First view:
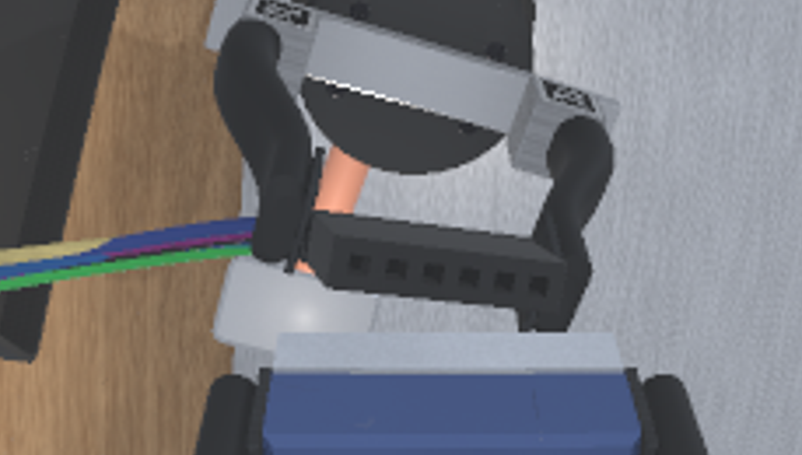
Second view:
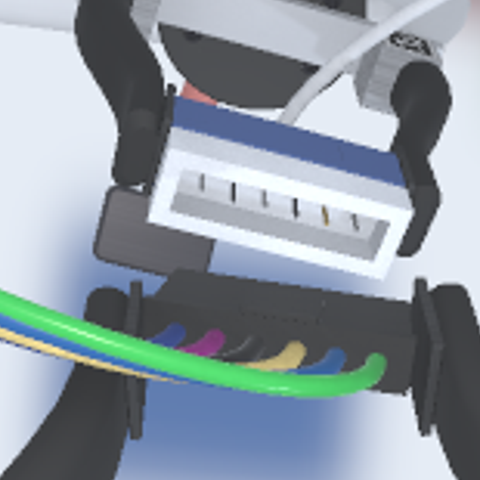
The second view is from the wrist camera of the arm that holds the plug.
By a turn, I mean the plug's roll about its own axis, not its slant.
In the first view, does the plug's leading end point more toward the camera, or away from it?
toward
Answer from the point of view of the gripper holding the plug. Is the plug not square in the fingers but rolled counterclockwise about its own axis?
no
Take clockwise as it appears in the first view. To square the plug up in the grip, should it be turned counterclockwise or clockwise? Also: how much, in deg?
6 degrees clockwise
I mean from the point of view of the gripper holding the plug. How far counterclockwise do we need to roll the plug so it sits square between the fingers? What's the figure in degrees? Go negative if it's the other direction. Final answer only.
6
